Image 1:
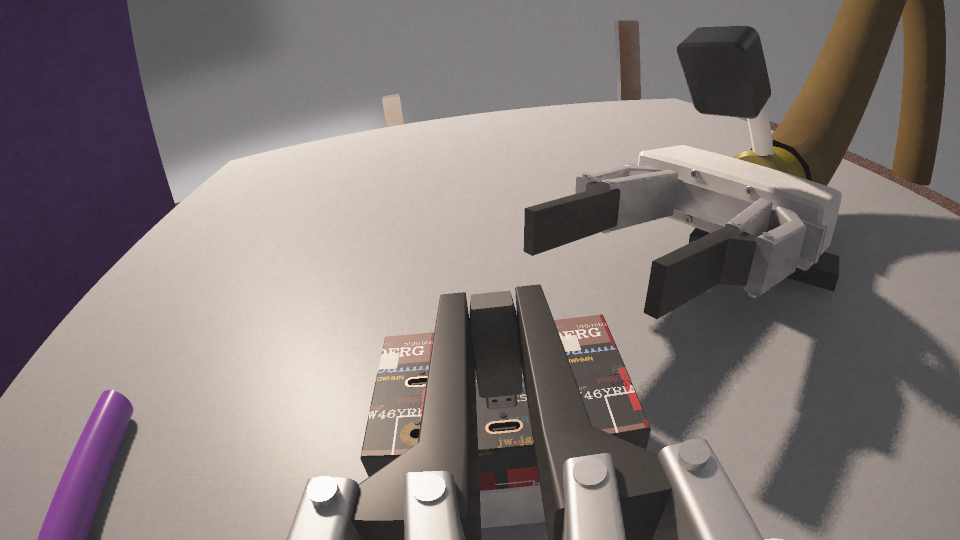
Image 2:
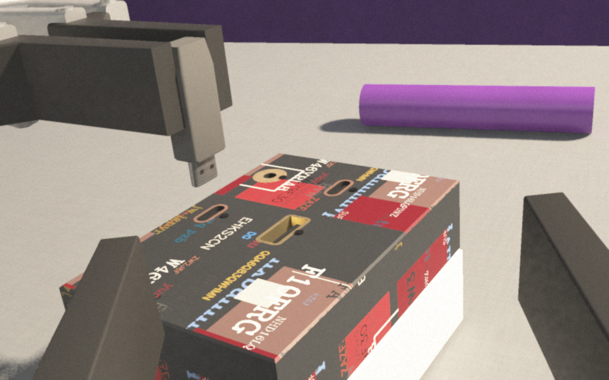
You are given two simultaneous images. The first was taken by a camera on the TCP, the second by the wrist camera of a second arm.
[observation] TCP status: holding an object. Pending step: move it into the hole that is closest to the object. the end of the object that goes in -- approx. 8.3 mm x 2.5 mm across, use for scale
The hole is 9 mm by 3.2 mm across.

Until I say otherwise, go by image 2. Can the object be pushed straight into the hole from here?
Yes. It's lined up and straight, so guide it straight in.
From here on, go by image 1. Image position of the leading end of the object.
(502, 405)
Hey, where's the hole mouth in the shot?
(504, 426)
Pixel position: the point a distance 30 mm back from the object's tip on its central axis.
(492, 314)
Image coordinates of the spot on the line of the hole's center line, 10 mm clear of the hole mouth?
(501, 402)
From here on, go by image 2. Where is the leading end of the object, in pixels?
(205, 181)
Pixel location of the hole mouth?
(210, 213)
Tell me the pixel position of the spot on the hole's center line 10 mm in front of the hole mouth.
(204, 176)
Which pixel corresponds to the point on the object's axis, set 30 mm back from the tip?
(184, 59)
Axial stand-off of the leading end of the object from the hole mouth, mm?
9 mm
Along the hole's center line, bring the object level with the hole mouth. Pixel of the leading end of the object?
(210, 213)
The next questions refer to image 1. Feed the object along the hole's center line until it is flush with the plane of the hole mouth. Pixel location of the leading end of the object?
(504, 426)
